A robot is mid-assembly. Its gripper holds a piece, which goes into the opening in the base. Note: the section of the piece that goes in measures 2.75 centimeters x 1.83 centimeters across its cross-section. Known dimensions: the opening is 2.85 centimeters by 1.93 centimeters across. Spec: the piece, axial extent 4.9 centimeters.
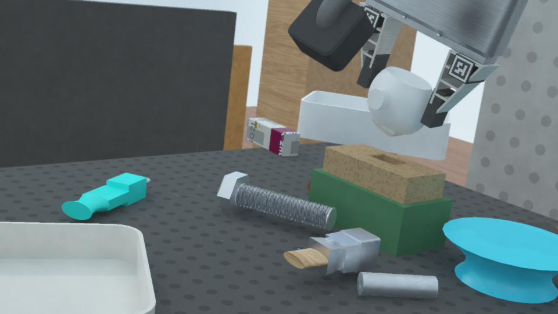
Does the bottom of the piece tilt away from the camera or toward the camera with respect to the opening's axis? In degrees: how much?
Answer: Away, 10°
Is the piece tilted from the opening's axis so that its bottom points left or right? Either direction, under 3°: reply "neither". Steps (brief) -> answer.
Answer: Bottom at (387, 132)
30 mm back along its center line: (400, 99)
If it were straight, that would be at (392, 96)
The difference has a component of 7.8 px right
At about 1.25 px/mm, that's 7.8 / 1.25 = 6.2 mm
Its top leans asin(6.2 / 30) = 12° that way, so its bottom points left
=> Left
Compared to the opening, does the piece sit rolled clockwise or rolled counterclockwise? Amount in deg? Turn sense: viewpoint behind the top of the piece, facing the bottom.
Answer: Counterclockwise, 1°
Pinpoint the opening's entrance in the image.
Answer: (389, 159)
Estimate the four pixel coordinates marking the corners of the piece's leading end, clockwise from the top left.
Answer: (378, 128), (385, 128), (396, 136), (389, 136)
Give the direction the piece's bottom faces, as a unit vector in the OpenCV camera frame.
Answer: [-0.28, 0.85, 0.43]
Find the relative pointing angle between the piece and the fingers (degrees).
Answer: 0°
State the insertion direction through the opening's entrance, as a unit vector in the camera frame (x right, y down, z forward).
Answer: [-0.12, 0.96, 0.25]
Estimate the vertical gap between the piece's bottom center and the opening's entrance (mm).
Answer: 20.6 mm
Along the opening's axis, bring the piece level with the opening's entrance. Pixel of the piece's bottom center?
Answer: (383, 156)
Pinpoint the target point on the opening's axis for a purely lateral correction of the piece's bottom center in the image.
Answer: (393, 134)
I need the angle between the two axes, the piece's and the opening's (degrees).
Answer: 16°
